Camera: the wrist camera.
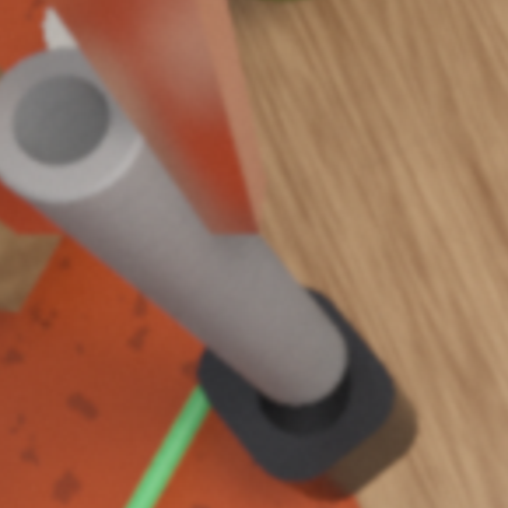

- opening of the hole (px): (304, 389)
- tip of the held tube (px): (297, 357)
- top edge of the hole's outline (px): (306, 344)
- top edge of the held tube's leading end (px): (300, 312)
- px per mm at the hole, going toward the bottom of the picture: 4.5
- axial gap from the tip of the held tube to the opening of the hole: 6 mm
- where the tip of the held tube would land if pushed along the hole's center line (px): (305, 365)

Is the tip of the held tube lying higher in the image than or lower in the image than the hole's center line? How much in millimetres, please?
5 mm higher

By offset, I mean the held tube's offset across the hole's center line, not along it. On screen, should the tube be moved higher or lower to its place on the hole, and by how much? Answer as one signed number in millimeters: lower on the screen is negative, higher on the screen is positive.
-5 mm
